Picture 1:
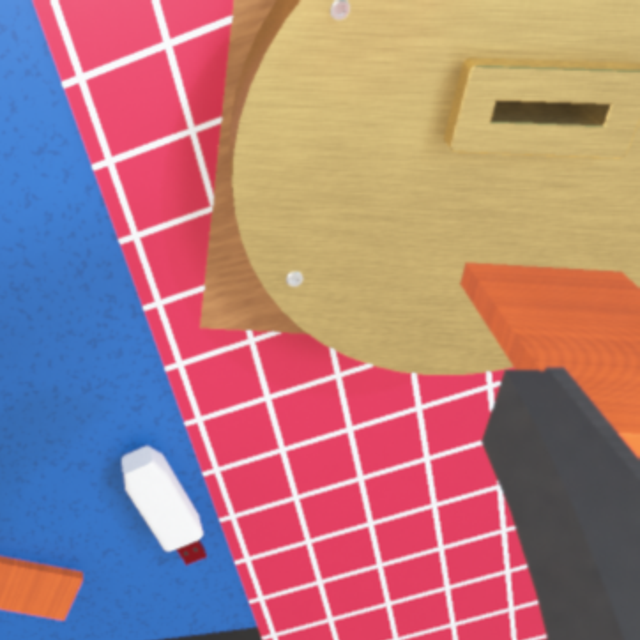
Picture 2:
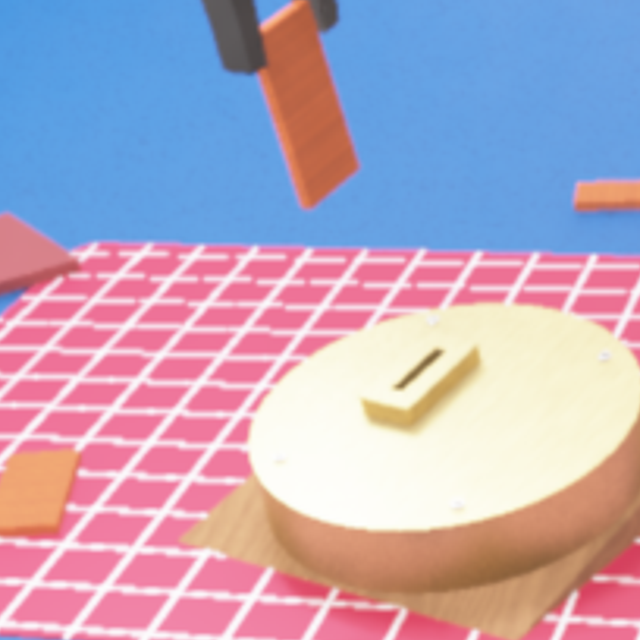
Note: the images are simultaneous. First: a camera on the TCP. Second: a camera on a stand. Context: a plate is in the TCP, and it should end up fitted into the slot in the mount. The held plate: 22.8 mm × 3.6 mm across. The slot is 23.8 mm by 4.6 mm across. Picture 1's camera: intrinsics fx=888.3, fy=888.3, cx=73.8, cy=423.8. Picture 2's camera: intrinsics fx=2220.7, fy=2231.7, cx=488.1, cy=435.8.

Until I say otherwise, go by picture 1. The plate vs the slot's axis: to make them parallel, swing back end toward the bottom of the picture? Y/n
yes
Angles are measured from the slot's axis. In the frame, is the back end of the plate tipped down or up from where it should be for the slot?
up
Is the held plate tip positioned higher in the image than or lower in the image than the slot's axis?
lower
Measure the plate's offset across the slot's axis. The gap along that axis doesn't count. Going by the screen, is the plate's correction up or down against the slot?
The correction is up on the screen.
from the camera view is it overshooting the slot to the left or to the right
to the left
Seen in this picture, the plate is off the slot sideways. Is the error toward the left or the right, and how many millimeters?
Toward the left, 24.1 mm
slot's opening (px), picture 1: x=550, y=113
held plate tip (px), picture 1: x=539, y=277
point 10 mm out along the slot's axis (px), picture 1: x=566, y=128
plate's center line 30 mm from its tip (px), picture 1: x=615, y=365
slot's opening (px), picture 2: x=419, y=369
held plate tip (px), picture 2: x=331, y=188
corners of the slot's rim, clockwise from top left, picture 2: x=390, y=388, x=435, y=347, x=447, y=350, x=402, y=391
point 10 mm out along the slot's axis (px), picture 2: x=413, y=340
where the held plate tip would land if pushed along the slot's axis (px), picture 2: x=381, y=414
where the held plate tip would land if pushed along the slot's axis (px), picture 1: x=432, y=125
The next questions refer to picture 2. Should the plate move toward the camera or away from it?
away
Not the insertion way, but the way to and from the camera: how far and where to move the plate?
20.3 mm farther from the camera
